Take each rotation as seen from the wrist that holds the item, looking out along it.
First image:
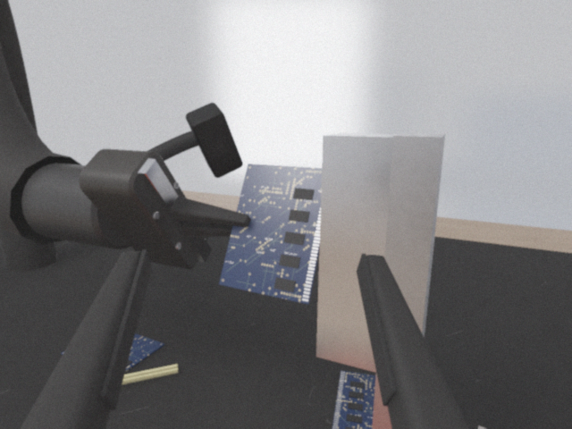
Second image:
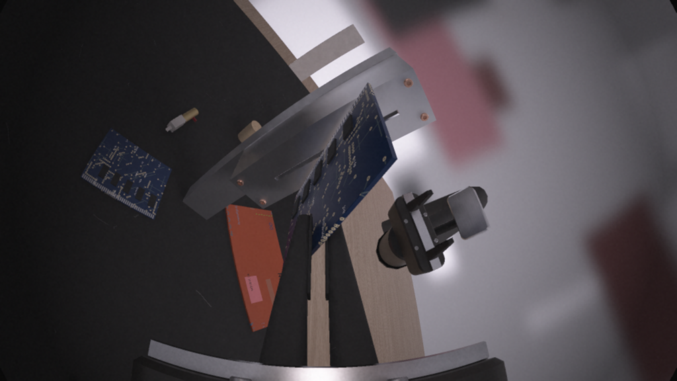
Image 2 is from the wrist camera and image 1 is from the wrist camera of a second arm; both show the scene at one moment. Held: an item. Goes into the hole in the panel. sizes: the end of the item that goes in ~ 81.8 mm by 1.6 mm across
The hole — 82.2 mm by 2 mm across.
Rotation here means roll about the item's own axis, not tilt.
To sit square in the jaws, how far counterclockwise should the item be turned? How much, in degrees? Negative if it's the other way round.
25
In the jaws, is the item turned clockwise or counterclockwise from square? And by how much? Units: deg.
Clockwise, 25°
